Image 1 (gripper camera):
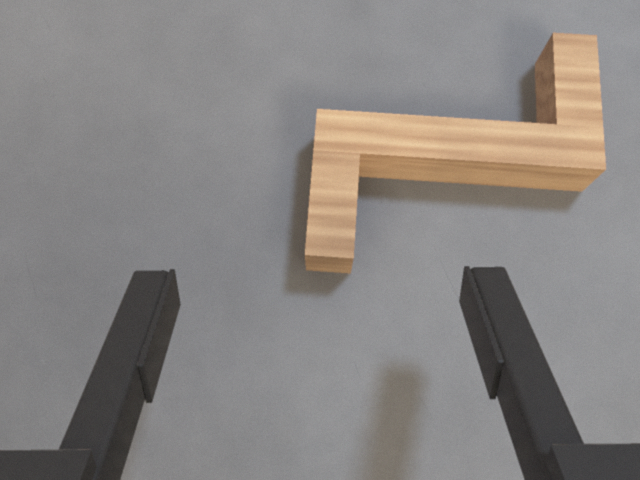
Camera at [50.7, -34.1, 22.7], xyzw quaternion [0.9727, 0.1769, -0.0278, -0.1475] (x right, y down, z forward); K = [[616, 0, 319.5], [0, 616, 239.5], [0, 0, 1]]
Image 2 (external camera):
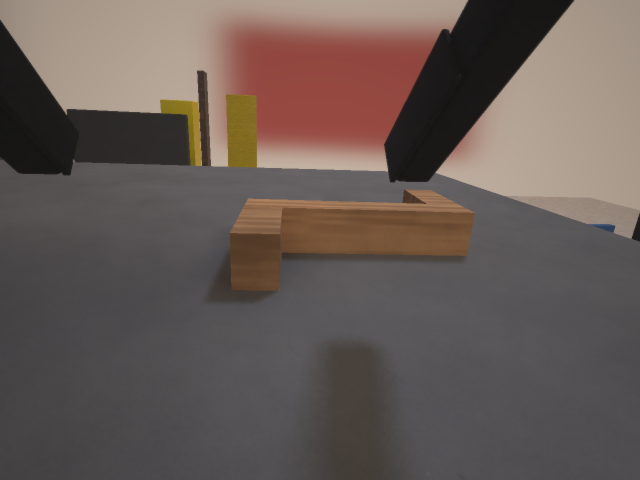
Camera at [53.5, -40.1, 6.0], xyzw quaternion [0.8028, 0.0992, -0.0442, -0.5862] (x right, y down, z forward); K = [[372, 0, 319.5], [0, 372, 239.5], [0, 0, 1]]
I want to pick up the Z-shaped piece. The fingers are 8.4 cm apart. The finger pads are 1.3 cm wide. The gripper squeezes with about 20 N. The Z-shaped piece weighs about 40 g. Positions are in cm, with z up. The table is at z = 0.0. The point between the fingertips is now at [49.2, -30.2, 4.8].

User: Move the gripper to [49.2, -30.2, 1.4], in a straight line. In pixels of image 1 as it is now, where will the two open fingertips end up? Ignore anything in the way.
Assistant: [200, 308] and [439, 306]

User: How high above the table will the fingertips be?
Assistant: 1.4 cm

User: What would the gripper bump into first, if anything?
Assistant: Nothing
